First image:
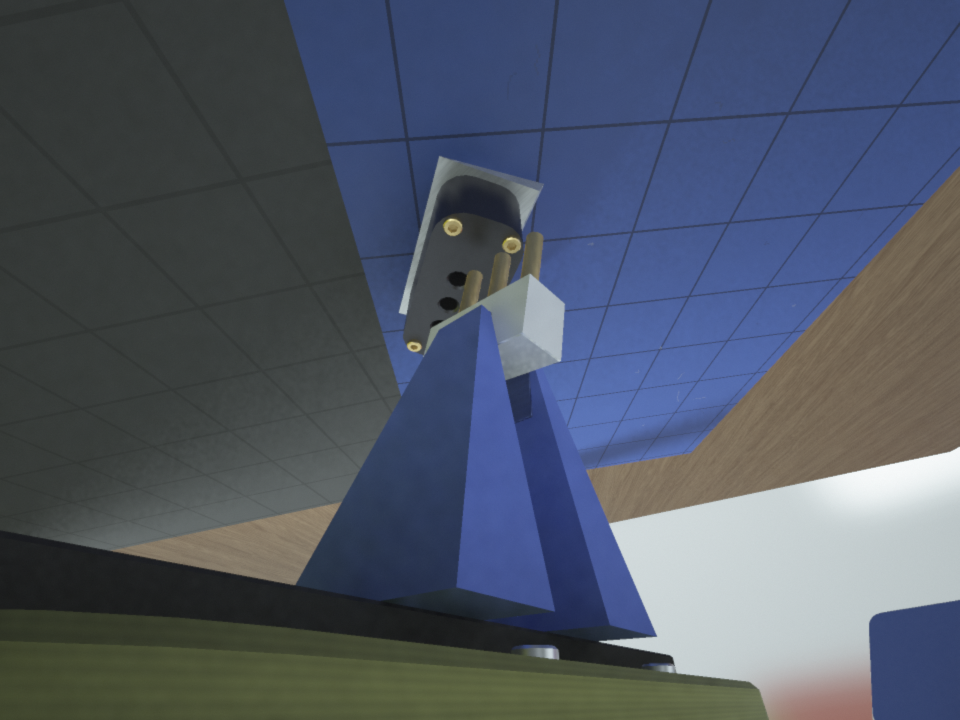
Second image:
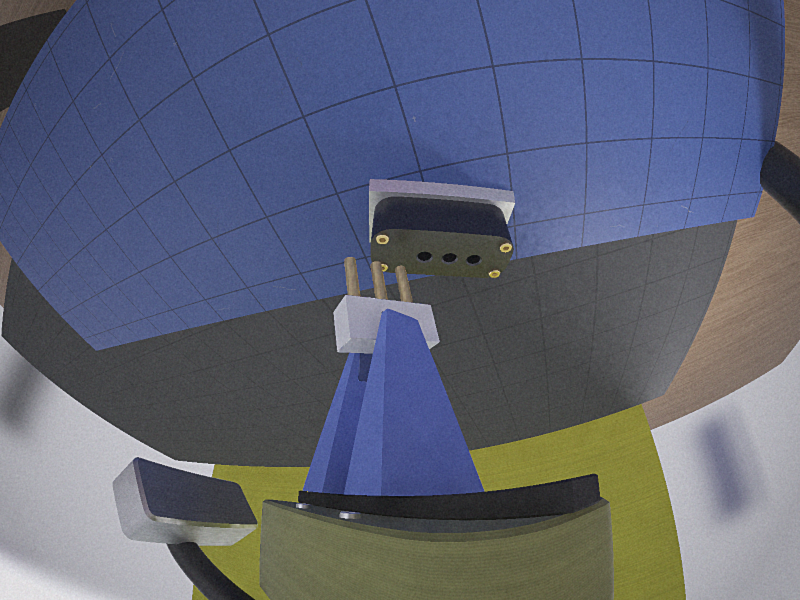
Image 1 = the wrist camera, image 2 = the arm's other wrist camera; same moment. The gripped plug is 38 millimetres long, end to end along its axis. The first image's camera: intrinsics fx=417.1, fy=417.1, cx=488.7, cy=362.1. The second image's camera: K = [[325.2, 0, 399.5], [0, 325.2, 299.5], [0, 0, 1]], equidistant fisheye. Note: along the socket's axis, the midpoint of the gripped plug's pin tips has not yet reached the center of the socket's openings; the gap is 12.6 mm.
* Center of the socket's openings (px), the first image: [448, 305]
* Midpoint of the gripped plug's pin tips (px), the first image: [502, 258]
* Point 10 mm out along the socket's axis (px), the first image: [447, 324]
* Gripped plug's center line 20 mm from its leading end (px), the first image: [493, 312]
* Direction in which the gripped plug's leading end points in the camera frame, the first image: [0.14, -0.85, 0.51]
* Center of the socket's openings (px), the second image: [449, 258]
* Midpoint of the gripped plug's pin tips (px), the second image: [375, 264]
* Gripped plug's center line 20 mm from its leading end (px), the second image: [382, 305]
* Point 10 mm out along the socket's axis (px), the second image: [451, 275]
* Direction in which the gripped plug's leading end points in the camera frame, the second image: [-0.18, -0.86, 0.48]
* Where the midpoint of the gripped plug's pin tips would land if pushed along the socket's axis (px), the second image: [377, 243]
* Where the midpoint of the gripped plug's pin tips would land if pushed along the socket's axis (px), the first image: [501, 233]

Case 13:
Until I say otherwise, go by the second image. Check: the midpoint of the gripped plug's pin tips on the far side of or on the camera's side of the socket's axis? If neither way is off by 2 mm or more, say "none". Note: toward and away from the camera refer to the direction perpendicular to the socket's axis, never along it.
Camera's side

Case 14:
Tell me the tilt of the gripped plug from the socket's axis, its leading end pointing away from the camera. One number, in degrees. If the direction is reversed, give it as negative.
-6

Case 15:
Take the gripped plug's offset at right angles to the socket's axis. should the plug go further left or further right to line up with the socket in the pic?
further right

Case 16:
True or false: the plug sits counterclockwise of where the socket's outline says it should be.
False.

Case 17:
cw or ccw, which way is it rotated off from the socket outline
cw

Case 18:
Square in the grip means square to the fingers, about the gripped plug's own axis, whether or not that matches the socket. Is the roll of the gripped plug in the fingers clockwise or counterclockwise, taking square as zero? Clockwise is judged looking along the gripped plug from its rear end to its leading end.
Counterclockwise

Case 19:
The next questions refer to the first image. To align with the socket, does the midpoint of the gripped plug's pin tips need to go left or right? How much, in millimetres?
Left, 17 mm

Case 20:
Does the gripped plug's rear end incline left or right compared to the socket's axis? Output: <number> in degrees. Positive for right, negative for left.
-8

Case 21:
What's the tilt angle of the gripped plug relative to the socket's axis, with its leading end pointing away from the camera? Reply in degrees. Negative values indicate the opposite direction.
-10
